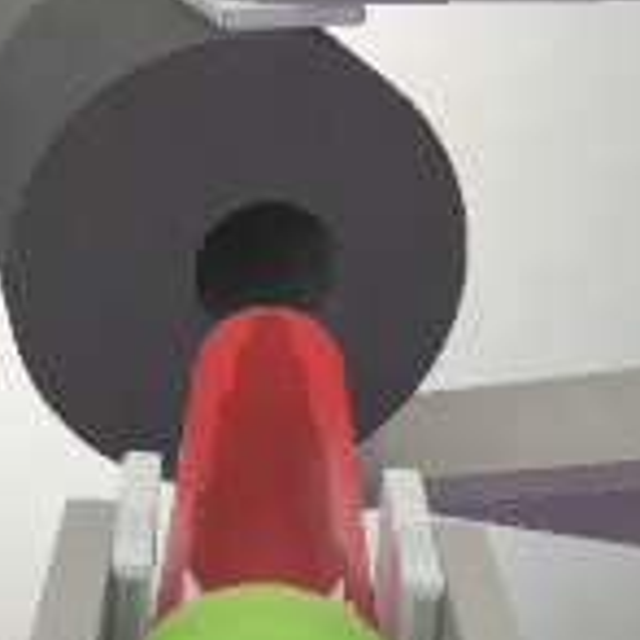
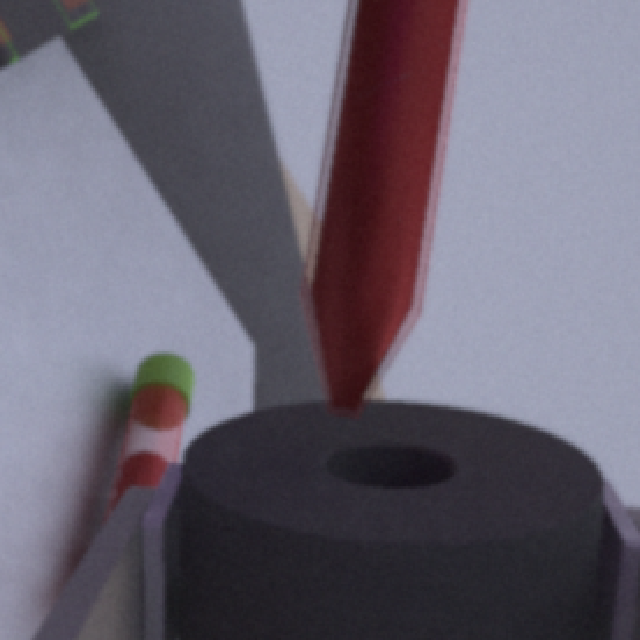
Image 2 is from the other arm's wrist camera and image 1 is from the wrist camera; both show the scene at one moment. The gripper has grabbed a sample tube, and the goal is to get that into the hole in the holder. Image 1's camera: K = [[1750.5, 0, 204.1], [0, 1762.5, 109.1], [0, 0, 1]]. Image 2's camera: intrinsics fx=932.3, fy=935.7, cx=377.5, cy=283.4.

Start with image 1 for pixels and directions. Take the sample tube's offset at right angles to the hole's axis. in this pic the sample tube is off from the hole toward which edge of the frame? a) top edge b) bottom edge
b
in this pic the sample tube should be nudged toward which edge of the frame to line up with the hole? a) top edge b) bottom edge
a
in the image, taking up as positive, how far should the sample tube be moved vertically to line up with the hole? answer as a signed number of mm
+5 mm
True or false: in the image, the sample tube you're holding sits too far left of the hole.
True
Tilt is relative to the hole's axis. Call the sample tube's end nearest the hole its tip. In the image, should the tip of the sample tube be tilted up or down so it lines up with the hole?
up
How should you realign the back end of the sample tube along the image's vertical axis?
Tilt it down
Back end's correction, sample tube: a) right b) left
a
